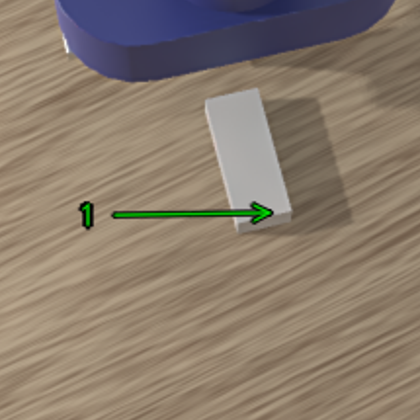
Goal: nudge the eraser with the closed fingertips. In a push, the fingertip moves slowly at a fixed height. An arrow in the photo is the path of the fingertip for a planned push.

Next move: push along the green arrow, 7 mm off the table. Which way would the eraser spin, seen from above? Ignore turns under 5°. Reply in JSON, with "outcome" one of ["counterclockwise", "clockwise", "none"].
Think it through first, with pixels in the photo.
The push goes from (114, 215) to (269, 212).
In the photo, it goes mostly right.
The center of mass is at (247, 160).
The push's line passes below the center of mass.
Pushing right, below the center of mass, turns it counterclockwise.
Answer: {"outcome": "counterclockwise"}
